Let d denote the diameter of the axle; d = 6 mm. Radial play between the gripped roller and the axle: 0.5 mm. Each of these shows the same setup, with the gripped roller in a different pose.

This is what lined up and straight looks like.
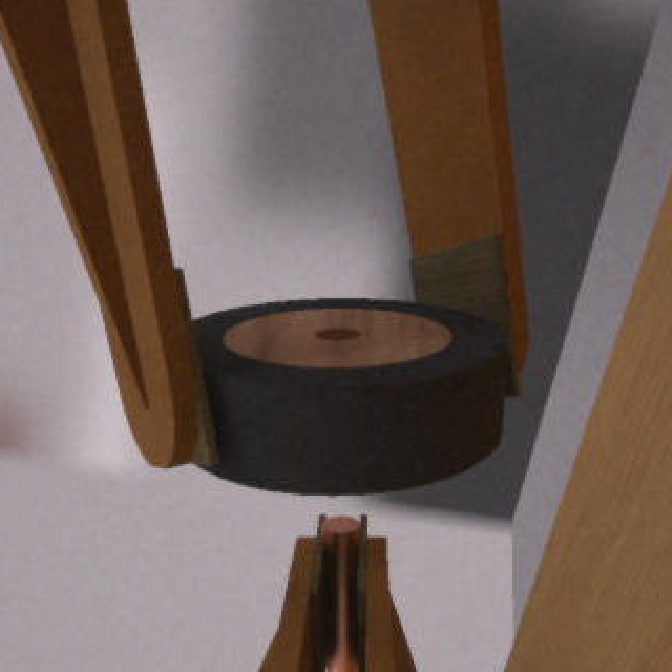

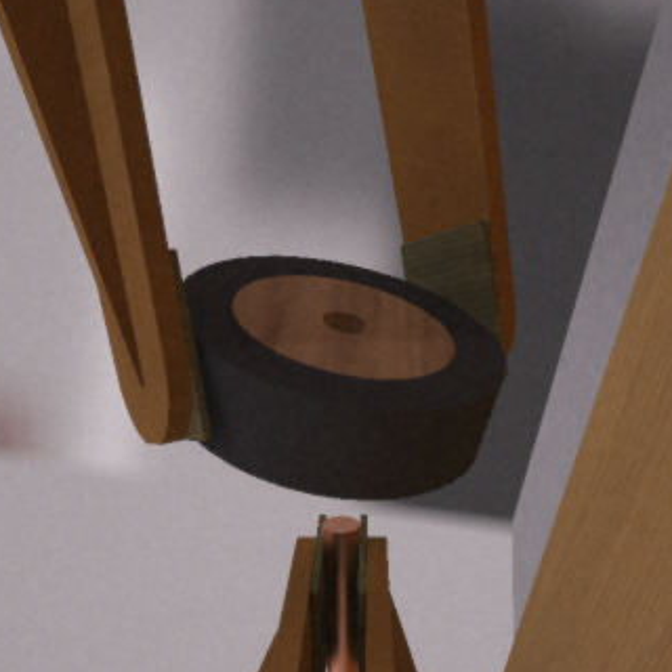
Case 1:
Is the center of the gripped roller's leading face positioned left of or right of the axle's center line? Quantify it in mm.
2.0 mm left
